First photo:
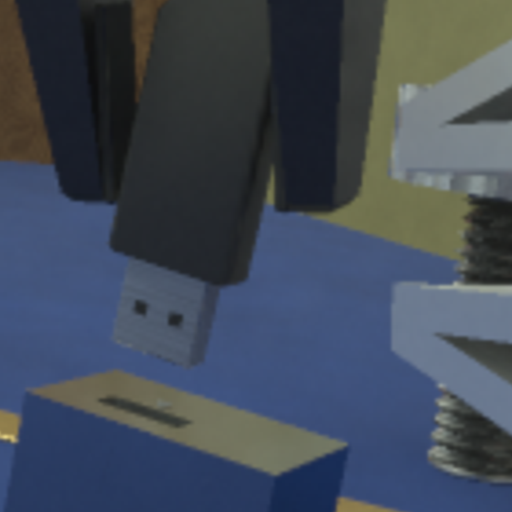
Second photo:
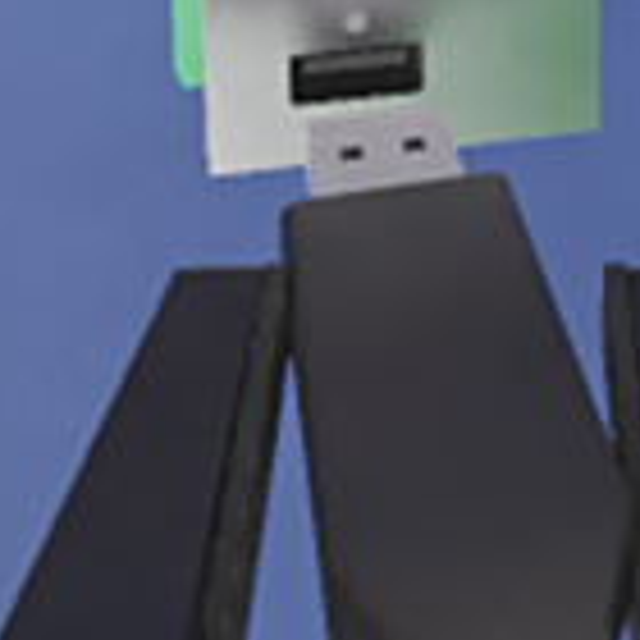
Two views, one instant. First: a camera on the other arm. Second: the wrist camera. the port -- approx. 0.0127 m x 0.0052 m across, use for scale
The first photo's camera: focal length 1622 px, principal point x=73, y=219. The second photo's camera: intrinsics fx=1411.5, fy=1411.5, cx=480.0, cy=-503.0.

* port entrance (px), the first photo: x=144, y=411
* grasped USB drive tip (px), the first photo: x=157, y=352
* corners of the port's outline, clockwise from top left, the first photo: x=94, y=400, x=113, y=395, x=195, y=422, x=176, y=428
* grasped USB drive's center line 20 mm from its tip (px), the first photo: x=189, y=207
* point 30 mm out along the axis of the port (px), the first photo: x=186, y=192
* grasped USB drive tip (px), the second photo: x=373, y=133
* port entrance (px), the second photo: x=357, y=74
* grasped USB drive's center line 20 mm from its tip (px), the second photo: x=413, y=292
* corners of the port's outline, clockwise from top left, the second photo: x=287, y=55, x=424, y=41, x=425, y=93, x=289, y=108
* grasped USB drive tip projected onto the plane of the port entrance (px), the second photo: x=364, y=82
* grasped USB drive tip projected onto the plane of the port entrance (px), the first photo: x=145, y=413
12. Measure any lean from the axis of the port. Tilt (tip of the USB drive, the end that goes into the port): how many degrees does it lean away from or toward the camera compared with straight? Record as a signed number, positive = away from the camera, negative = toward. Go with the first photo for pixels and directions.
3°
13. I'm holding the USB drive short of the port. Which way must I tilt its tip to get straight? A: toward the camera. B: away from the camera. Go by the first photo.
A
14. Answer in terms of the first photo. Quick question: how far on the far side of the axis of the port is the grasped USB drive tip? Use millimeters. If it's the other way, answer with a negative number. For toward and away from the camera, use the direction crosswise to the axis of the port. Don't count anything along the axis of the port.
-1
